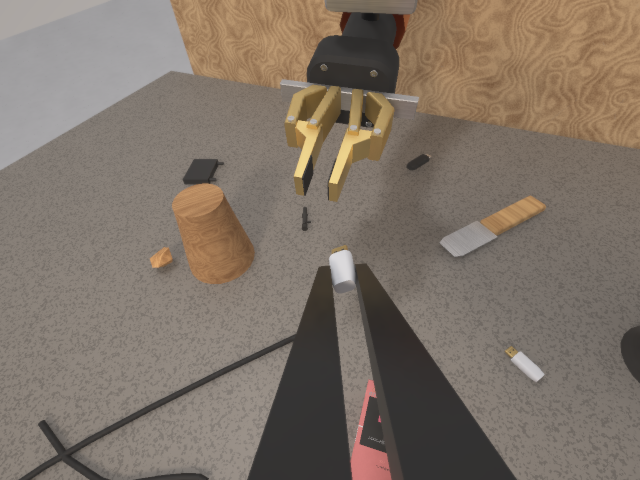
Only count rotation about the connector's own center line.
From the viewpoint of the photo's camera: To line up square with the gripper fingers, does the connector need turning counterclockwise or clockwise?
Clockwise
